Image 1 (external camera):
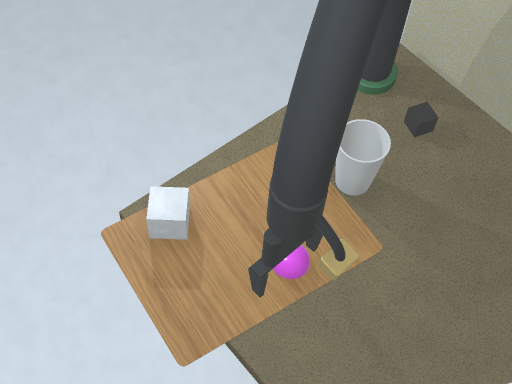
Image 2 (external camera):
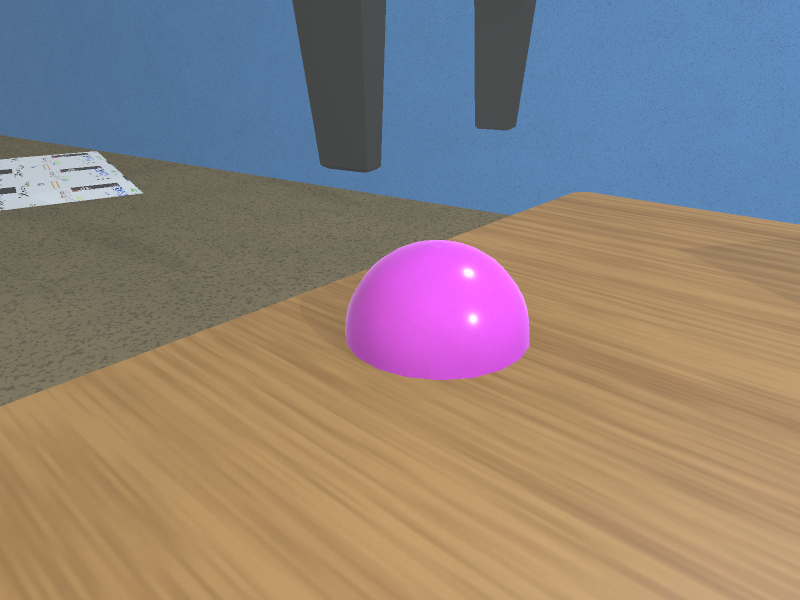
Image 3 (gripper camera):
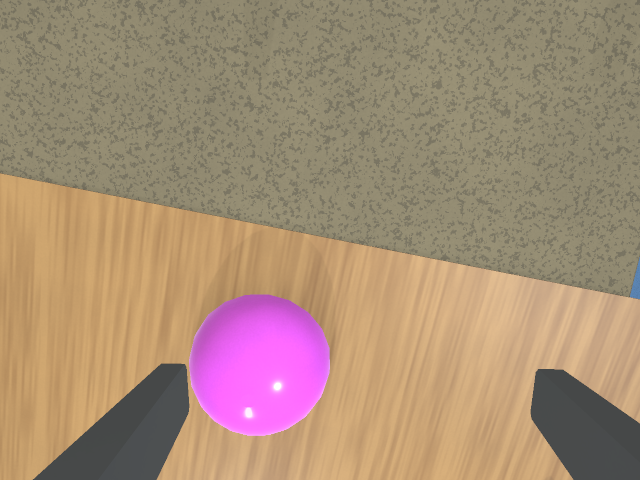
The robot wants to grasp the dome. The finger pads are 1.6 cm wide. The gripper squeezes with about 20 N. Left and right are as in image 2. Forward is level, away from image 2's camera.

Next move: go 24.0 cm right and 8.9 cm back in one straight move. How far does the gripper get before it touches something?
About 17.8 cm
